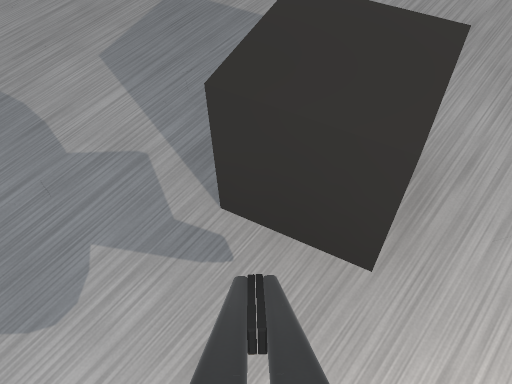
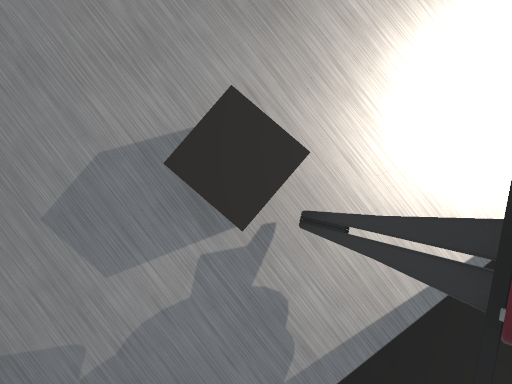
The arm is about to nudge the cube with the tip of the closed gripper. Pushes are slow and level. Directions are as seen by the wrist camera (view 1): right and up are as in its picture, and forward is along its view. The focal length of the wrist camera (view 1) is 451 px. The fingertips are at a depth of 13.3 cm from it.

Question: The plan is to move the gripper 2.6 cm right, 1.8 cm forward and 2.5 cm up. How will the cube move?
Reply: It slides, and turns counterclockwise by about 10° (seen from above).

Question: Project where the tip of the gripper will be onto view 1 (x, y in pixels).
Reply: (332, 198)

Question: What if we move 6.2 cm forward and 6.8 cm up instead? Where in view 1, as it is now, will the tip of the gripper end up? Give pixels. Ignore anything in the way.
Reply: (255, 97)

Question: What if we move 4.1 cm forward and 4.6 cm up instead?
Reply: (255, 142)
